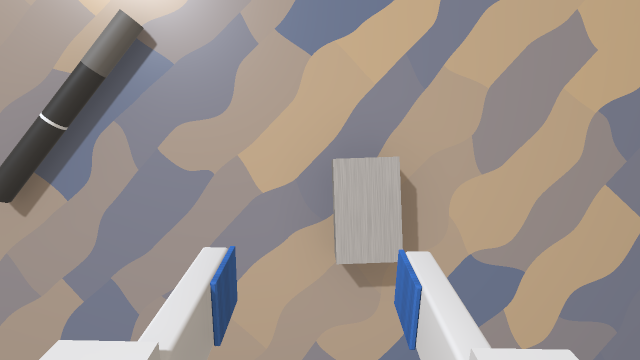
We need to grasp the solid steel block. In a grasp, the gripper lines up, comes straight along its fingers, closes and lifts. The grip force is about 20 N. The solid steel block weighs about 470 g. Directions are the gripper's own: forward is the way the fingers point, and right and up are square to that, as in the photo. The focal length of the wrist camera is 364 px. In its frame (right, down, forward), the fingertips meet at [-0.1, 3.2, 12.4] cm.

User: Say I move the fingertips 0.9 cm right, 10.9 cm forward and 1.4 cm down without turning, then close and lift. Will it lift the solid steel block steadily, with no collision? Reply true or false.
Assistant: false

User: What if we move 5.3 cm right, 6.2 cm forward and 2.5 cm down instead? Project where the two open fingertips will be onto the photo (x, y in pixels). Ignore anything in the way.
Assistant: [366, 257] and [469, 259]

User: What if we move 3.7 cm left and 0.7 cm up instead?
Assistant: [124, 251] and [286, 255]

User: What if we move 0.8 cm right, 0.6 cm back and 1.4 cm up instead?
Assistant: [256, 243] and [428, 247]

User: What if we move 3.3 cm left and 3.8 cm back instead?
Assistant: [59, 353] and [288, 357]
